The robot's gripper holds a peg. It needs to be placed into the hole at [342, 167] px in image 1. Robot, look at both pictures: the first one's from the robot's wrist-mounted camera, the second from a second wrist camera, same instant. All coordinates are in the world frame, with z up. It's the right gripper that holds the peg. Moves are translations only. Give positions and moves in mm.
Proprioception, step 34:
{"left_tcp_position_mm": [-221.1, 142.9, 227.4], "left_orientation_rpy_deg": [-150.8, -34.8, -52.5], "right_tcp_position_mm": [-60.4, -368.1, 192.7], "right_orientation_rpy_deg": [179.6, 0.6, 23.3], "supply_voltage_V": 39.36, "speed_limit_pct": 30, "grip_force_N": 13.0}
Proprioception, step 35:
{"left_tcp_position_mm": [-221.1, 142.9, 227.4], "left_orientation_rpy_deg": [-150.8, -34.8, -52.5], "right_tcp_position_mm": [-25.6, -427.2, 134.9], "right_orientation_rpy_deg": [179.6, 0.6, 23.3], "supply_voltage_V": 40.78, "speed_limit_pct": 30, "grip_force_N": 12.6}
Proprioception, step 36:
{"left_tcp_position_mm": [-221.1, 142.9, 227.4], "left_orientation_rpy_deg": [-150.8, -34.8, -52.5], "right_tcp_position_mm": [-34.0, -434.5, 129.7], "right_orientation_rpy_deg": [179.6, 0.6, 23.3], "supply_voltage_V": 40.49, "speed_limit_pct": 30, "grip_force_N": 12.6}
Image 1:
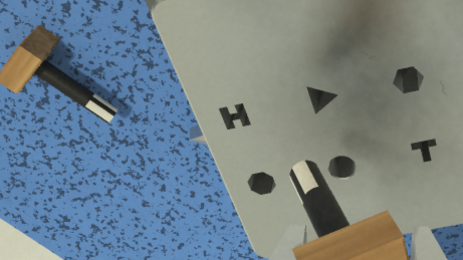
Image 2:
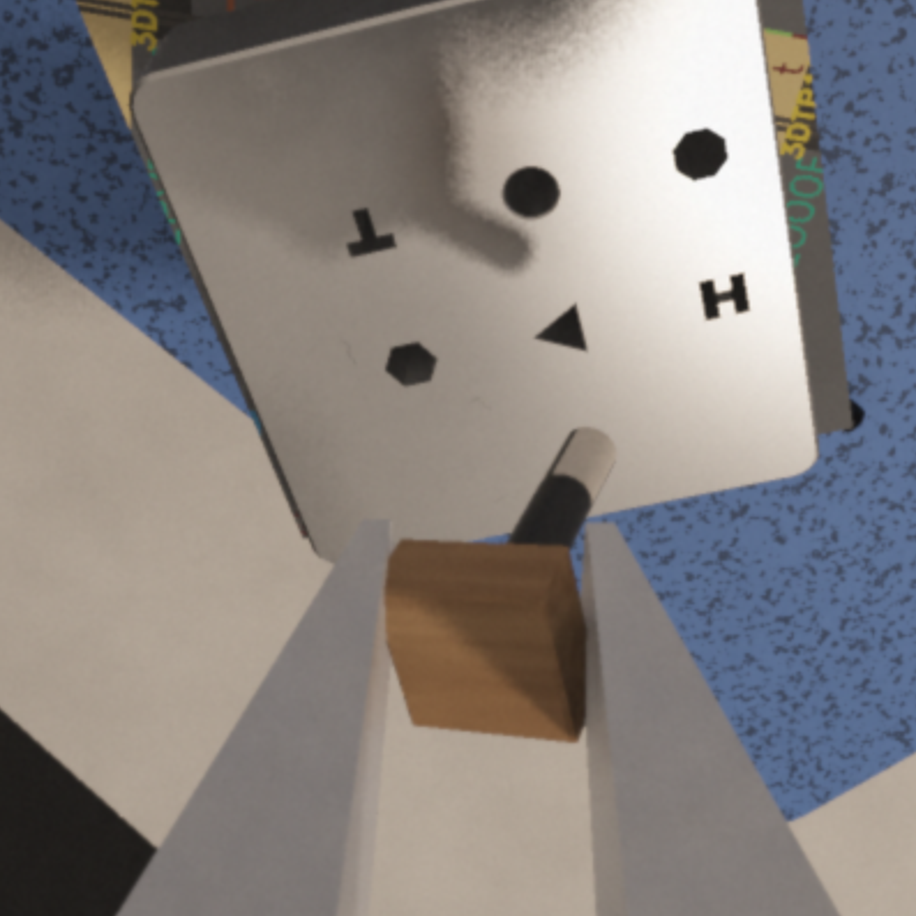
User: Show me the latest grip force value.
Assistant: 12.6 N
